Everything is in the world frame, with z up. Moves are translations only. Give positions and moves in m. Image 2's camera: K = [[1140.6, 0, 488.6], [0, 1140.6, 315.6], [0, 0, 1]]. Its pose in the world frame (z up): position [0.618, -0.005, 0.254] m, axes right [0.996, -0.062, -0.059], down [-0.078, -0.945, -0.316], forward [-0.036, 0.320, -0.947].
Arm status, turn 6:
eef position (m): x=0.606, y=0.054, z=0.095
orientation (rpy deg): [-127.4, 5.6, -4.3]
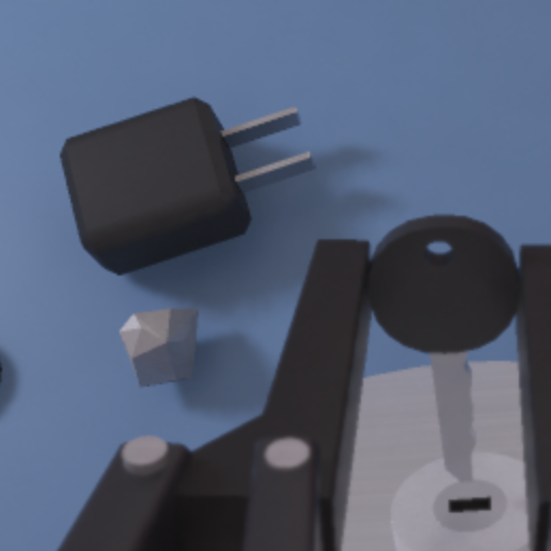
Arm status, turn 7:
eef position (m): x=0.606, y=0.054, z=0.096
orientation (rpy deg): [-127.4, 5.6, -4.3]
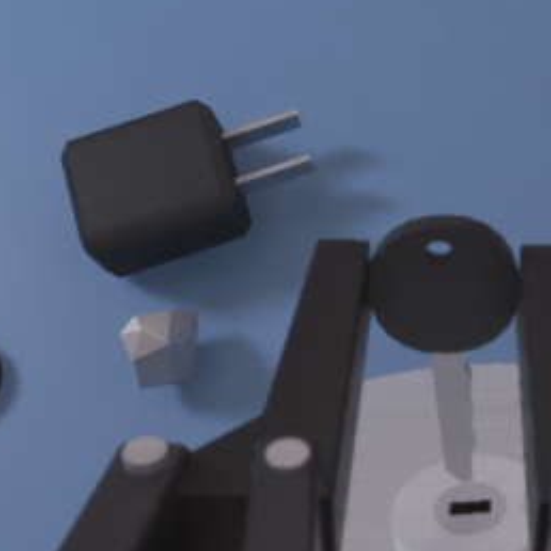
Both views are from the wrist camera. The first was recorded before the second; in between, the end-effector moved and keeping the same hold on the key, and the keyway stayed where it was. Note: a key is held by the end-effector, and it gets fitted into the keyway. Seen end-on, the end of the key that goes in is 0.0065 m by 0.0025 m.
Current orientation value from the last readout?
[-127.4, 5.6, -4.3]
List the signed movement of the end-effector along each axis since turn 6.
x=0.000, y=0.000, z=0.001
